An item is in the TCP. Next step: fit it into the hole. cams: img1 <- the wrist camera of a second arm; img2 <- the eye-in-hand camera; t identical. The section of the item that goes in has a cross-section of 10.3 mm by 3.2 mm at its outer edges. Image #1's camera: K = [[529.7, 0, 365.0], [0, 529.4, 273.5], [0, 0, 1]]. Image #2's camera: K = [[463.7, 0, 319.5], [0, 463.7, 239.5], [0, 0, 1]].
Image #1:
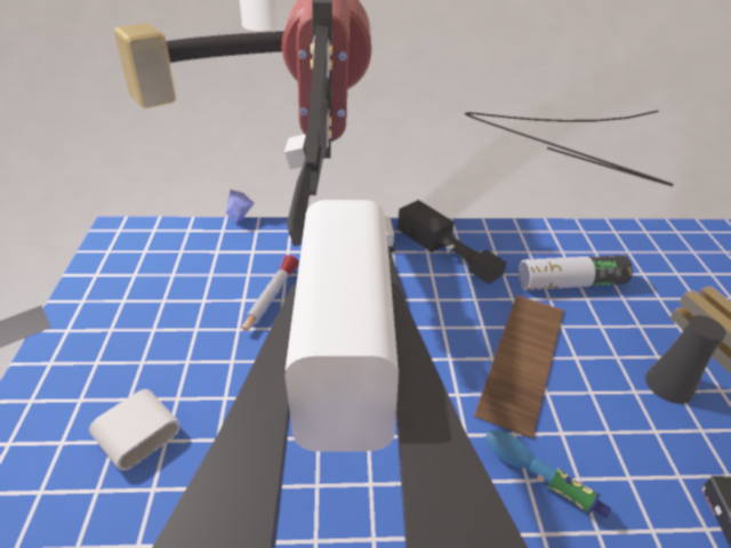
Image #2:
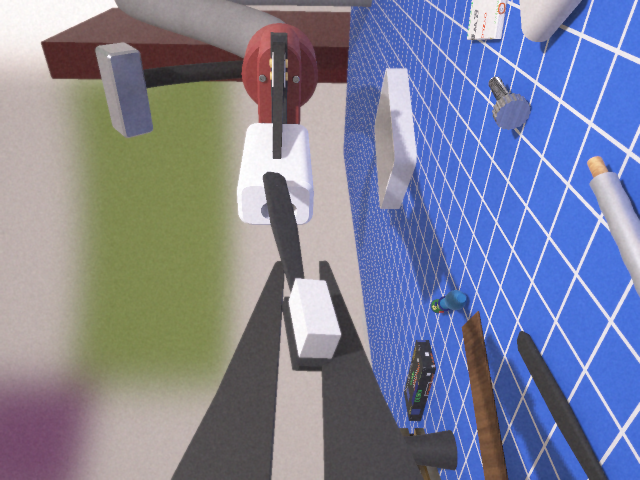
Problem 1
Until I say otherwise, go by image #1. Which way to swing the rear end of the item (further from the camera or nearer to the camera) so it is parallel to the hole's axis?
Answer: Nearer
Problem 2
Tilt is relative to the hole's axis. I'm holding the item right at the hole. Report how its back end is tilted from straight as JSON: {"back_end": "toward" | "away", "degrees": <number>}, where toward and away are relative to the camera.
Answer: {"back_end": "away", "degrees": 7}
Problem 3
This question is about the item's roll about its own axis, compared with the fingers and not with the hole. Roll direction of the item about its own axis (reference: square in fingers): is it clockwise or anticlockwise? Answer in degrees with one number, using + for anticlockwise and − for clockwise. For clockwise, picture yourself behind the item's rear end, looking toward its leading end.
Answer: -15
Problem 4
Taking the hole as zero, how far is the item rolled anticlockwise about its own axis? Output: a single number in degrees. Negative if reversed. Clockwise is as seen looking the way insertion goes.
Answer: -13
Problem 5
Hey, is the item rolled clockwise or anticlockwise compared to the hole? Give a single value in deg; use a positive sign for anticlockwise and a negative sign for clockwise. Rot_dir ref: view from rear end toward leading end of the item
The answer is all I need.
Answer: -13
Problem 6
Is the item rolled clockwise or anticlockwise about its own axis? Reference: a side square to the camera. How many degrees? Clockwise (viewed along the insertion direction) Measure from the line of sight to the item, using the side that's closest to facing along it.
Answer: Clockwise, 26 degrees
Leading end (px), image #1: [293, 238]
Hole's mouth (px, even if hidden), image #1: [355, 247]
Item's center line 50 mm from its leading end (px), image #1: [304, 182]
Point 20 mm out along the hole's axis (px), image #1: [355, 215]
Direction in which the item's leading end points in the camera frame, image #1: [0.02, 0.52, -0.85]
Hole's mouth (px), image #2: [279, 211]
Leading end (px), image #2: [273, 173]
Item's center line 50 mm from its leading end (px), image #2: [287, 240]
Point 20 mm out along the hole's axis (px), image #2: [278, 236]
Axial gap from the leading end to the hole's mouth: 1.6 mm
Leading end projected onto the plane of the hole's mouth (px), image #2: [273, 172]
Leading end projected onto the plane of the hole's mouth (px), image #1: [292, 241]
